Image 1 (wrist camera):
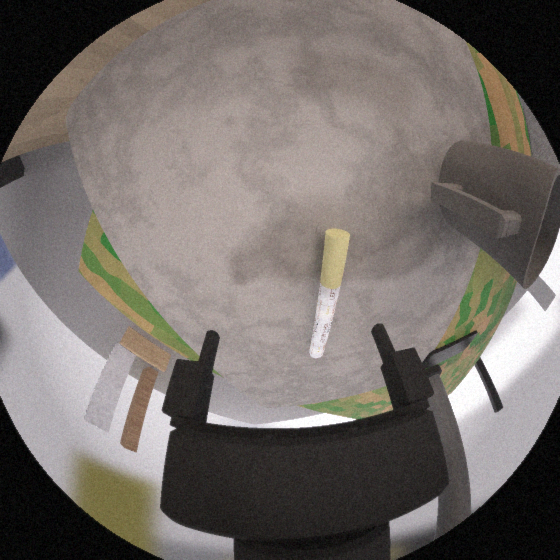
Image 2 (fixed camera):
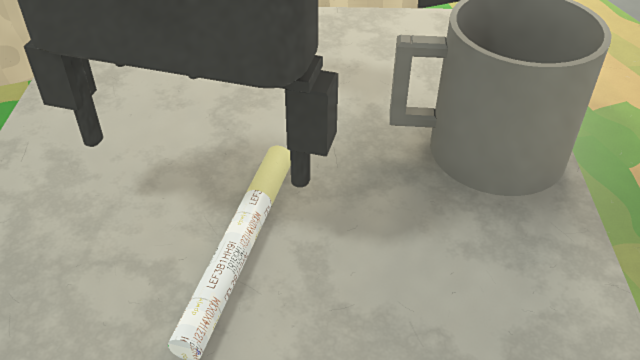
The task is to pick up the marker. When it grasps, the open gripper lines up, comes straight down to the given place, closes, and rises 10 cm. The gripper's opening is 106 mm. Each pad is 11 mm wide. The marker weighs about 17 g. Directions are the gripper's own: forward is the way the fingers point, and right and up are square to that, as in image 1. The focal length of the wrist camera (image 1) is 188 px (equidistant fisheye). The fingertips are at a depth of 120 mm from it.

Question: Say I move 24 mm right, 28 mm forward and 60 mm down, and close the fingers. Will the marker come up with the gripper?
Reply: No.

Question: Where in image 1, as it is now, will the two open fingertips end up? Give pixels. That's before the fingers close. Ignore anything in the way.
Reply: (263, 348) and (364, 341)
